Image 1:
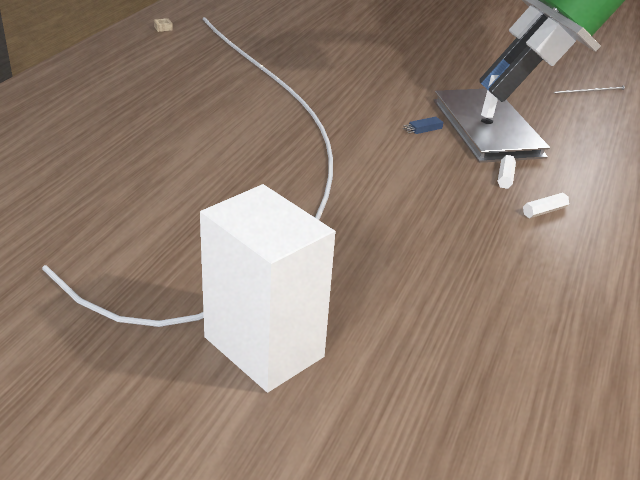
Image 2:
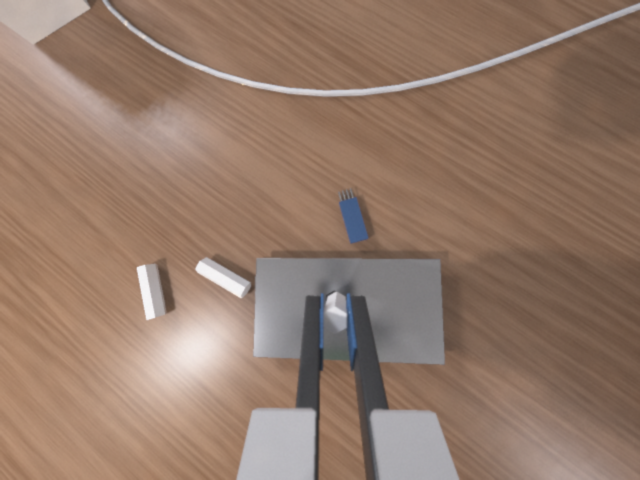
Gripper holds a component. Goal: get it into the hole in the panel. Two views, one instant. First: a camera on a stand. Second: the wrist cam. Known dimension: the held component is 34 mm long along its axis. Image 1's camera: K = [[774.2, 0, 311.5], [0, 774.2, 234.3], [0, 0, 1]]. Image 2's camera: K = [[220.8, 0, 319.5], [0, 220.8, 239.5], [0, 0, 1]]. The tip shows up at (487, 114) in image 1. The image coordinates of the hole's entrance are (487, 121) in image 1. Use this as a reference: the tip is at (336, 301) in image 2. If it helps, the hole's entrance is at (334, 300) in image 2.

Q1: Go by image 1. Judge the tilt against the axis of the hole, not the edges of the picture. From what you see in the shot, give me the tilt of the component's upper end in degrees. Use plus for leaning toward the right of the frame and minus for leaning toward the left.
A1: 3°

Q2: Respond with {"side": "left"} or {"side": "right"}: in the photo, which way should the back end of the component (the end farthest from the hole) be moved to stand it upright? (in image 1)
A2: {"side": "left"}

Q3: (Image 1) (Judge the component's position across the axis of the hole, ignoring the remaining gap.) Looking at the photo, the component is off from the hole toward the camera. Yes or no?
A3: No

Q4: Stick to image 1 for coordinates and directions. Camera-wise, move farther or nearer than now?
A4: Nearer

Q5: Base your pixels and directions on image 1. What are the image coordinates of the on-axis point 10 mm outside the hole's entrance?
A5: (489, 110)

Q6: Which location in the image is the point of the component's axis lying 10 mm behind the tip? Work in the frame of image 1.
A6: (490, 104)

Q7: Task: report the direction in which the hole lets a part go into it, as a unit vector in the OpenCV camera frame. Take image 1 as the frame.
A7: [-0.05, 0.81, 0.58]

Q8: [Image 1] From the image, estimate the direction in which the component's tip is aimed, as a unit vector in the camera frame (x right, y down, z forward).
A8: [-0.10, 0.80, 0.59]

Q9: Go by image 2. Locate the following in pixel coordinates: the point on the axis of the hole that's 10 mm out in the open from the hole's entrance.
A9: (334, 303)

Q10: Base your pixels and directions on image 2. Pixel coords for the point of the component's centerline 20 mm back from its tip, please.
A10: (335, 311)

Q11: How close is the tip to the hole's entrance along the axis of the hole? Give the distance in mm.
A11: 5.0 mm

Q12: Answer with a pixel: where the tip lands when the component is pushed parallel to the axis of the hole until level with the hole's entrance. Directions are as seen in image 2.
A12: (336, 300)

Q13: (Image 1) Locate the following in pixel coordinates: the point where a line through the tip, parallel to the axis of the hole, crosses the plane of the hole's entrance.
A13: (486, 120)
